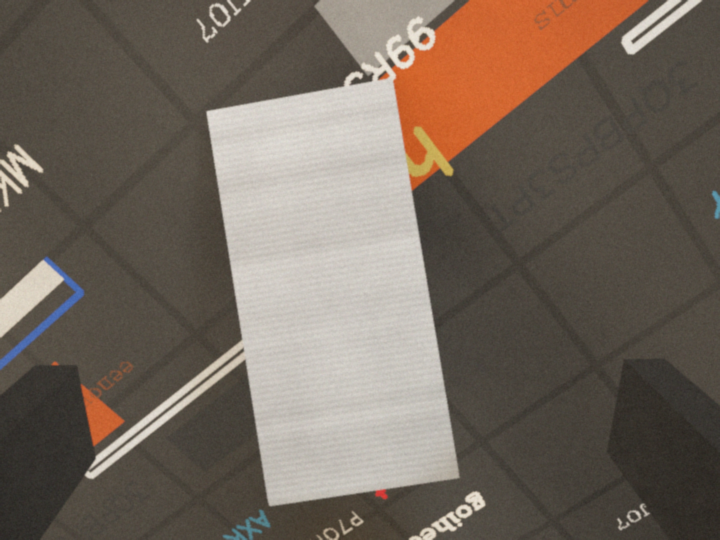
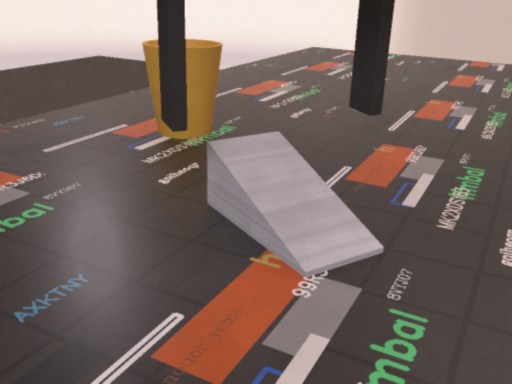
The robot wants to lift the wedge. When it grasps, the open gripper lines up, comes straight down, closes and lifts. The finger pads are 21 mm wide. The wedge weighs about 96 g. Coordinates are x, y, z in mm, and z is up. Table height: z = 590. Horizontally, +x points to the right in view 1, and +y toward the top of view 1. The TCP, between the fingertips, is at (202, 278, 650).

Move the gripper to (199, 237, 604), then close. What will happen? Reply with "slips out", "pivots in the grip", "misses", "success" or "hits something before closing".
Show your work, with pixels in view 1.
Open fingertips: (175, 437) and (510, 433)
Their height above the table: 14 mm
Way in: clear.
The fingers overlap it by 25 mm from their tips.
Width at the pads: 50 mm
Once gripped, the pads press on it head-on.
Weight: about 96 g
Center of mass: (341, 327), 33 mm horizontally from the middle of where it's gripped
The pads can hold that.
Answer: success
